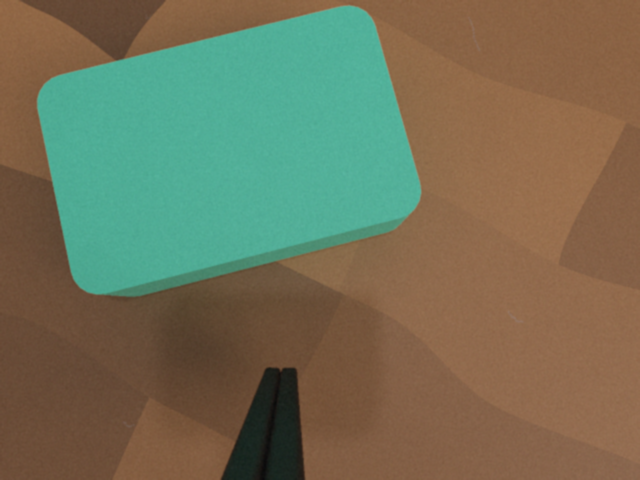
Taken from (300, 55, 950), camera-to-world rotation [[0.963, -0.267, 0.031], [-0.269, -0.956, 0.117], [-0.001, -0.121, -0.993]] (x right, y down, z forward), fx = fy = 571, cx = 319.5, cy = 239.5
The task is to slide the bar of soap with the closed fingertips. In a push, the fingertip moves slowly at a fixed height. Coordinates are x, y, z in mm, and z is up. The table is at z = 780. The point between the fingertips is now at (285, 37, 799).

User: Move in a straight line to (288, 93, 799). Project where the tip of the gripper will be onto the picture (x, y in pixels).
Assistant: (236, 184)

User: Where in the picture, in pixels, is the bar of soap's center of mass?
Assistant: (234, 159)

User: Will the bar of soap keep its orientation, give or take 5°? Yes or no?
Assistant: Yes

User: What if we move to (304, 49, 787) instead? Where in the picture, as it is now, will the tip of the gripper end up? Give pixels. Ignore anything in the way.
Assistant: (339, 324)

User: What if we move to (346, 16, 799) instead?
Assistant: (533, 408)

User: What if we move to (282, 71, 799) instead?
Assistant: (236, 269)

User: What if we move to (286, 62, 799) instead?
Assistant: (262, 296)
